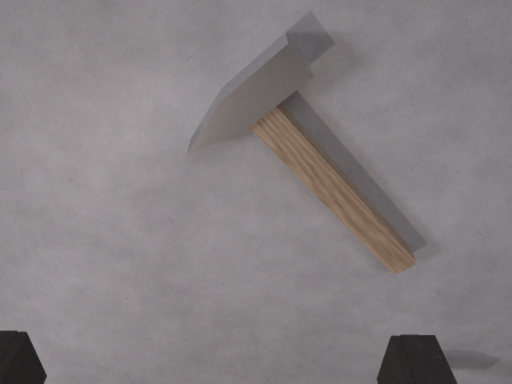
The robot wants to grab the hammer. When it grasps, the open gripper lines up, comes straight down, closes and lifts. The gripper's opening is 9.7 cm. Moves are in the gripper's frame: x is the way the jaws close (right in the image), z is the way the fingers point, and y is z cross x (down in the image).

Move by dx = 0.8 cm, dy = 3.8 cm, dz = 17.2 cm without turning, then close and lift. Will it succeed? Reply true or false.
false
